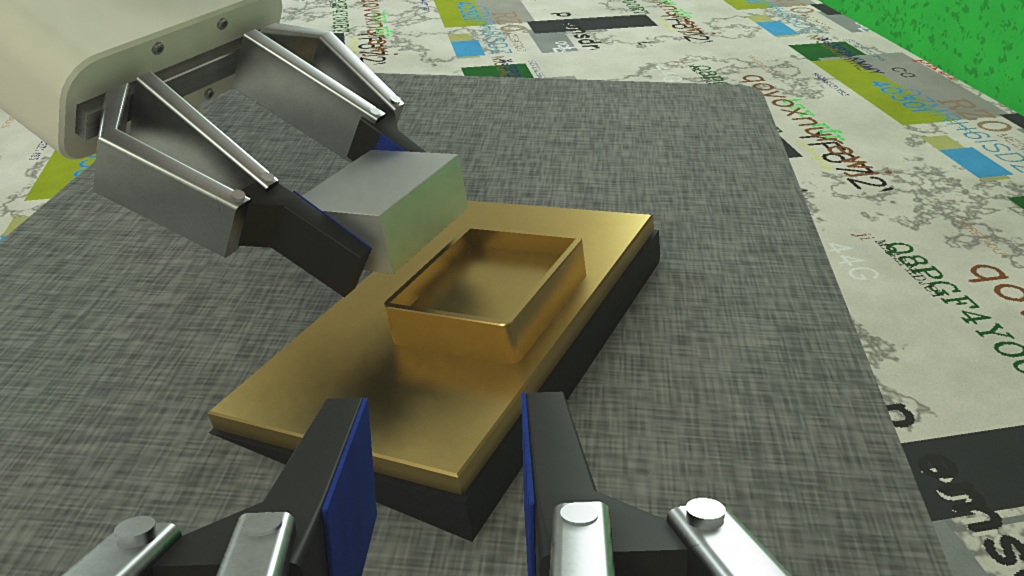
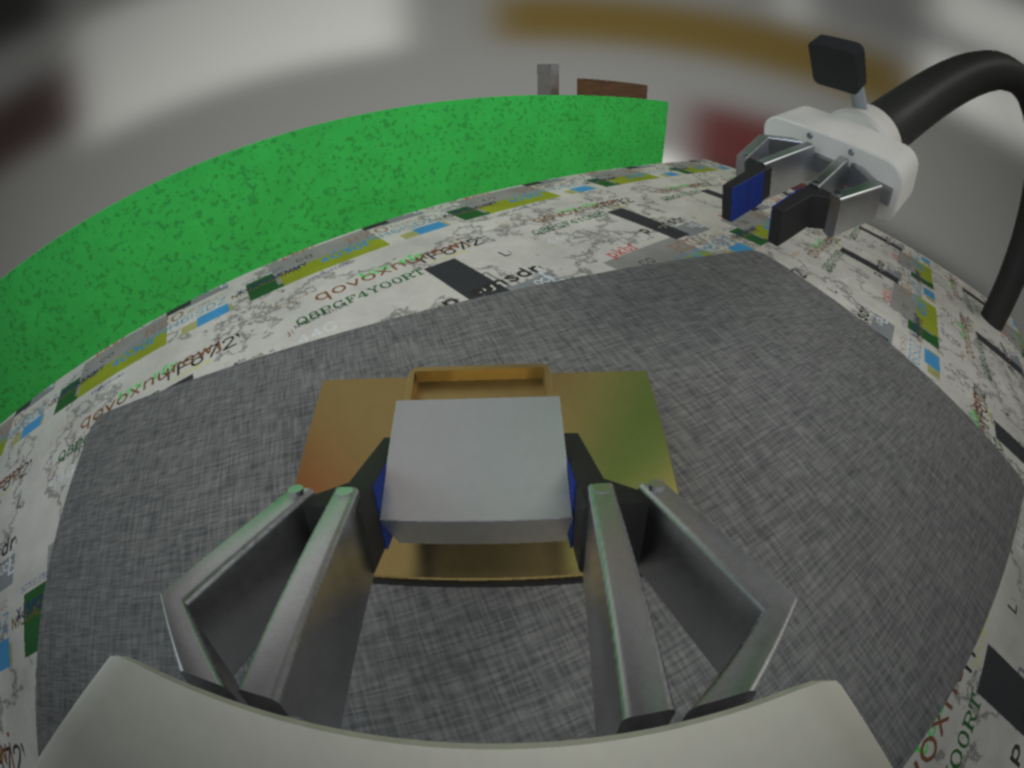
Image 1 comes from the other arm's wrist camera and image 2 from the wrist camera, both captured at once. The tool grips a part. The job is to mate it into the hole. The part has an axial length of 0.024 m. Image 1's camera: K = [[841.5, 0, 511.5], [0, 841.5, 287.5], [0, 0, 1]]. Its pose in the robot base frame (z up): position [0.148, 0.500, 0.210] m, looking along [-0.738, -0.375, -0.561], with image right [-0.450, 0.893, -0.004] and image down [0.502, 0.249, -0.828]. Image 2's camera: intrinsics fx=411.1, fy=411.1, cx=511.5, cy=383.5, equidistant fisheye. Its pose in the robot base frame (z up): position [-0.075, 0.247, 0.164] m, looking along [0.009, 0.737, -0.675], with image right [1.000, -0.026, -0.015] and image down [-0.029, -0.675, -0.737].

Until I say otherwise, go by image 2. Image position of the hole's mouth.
[477, 412]

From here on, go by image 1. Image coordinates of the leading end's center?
[388, 234]

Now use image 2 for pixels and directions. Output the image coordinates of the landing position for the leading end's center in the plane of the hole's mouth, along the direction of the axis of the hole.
[483, 499]

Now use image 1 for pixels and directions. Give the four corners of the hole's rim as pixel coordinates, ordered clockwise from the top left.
[389, 302], [470, 228], [575, 238], [505, 320]

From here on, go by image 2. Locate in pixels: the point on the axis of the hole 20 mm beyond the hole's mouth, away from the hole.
[473, 383]

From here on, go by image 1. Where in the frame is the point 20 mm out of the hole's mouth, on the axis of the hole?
[477, 222]

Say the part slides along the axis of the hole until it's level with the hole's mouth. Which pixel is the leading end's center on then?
[394, 262]

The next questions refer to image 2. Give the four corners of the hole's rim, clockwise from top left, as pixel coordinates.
[414, 371], [543, 367], [552, 460], [402, 463]

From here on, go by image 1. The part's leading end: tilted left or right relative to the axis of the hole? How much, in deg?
0.0 degrees

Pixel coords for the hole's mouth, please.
[486, 269]

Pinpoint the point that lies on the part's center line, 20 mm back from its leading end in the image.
[376, 188]

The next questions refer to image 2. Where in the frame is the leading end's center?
[481, 486]

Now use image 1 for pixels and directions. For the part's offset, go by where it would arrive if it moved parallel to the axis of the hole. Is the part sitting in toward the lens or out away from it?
out

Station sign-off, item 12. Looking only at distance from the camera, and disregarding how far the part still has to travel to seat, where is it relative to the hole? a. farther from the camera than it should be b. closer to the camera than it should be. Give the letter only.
a

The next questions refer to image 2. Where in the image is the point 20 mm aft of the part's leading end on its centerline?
[476, 460]

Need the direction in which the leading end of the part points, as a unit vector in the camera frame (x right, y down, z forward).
[0.01, 0.62, 0.78]
